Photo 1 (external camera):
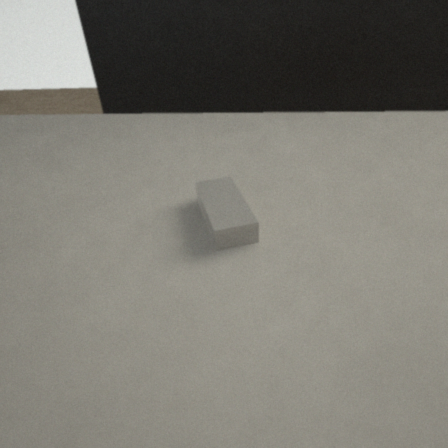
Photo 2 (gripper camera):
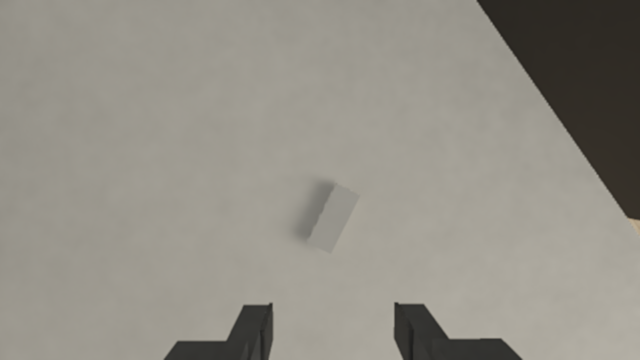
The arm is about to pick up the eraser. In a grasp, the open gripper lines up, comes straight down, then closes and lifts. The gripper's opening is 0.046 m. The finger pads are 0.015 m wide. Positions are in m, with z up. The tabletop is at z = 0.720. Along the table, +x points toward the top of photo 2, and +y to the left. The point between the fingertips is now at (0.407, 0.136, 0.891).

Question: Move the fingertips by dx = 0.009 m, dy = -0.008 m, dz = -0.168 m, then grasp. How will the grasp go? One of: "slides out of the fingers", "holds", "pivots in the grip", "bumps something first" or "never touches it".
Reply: holds

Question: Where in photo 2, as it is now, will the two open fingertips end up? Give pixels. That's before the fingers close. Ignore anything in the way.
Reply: (307, 216) and (357, 215)
